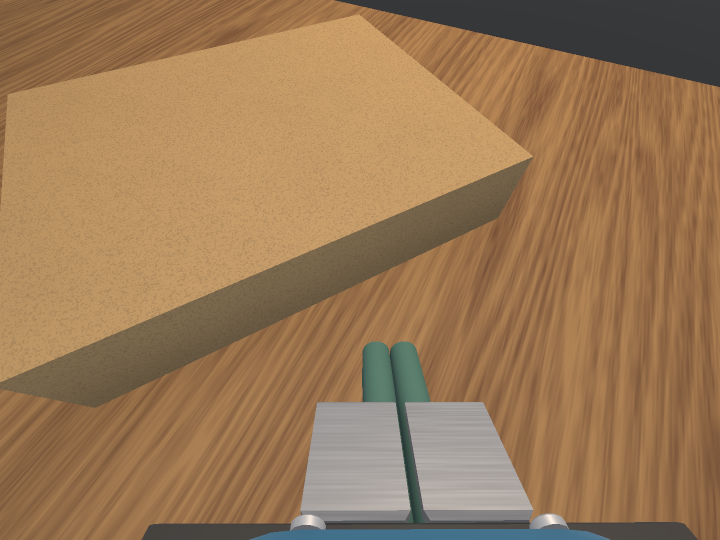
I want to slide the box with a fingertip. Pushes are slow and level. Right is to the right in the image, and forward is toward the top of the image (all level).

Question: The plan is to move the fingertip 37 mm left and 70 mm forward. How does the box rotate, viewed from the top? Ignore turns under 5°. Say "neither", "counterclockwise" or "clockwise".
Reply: neither

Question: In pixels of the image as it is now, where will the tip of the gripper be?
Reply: (296, 204)

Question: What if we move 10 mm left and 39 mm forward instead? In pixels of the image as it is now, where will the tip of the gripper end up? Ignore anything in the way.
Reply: (358, 263)

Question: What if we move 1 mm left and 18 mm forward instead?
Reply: (383, 314)

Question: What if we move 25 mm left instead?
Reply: (311, 364)

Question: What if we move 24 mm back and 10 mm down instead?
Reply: (389, 451)

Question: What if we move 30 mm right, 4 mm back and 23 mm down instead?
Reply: (463, 390)
